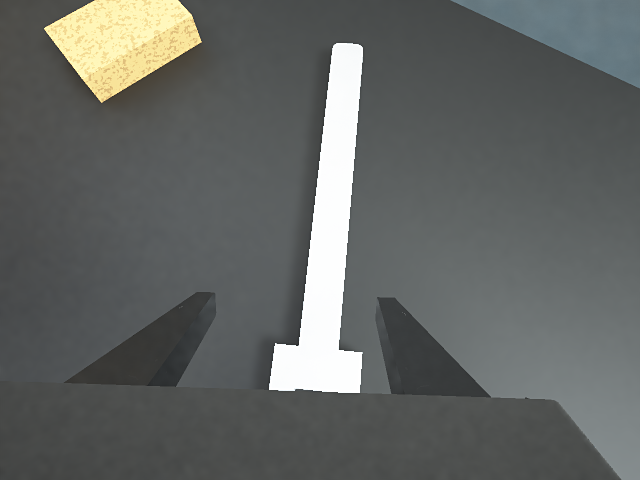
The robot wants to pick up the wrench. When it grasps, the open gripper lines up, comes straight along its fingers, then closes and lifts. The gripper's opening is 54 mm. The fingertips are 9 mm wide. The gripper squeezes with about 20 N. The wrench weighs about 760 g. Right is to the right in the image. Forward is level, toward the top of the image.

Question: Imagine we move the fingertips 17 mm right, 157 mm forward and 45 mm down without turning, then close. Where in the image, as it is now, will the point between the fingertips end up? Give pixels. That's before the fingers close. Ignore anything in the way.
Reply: (335, 41)

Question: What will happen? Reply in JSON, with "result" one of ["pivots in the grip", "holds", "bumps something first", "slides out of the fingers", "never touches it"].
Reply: {"result": "never touches it"}
